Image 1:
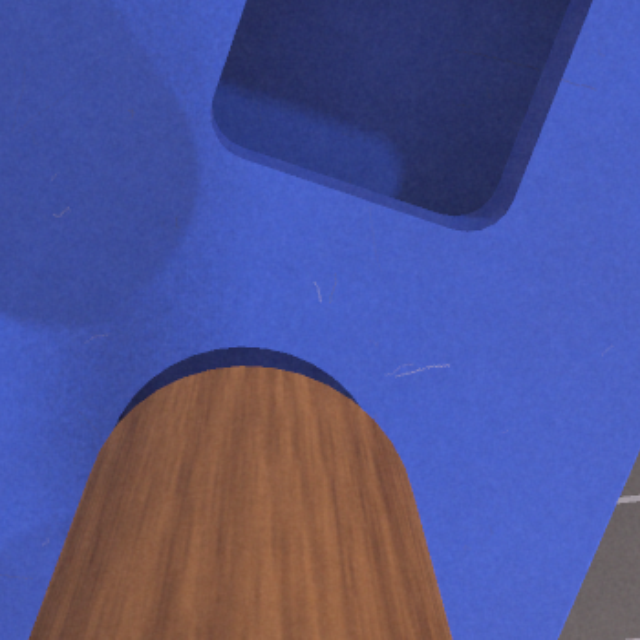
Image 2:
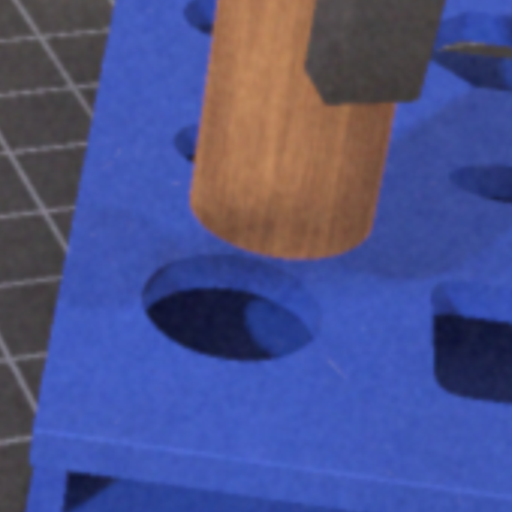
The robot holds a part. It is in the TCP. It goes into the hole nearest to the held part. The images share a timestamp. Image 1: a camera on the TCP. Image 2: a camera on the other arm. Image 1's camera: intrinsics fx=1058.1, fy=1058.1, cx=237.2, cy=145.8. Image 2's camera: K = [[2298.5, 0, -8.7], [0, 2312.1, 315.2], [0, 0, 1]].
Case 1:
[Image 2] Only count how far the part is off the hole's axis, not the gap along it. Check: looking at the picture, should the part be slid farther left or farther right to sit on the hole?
Farther left
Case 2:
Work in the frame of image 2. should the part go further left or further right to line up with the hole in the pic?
further left
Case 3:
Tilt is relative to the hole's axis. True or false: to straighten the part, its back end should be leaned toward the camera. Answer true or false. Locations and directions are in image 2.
true
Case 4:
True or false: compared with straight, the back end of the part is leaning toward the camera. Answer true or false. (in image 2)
false
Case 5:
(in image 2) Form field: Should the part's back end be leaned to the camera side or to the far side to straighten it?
The back end should be leaned 2.0° to the camera side.
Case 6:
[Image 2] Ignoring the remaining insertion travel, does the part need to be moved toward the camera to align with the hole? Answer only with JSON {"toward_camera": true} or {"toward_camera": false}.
{"toward_camera": true}
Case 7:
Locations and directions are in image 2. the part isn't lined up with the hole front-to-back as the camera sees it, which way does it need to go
forward, toward the camera
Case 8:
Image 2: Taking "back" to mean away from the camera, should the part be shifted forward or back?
forward
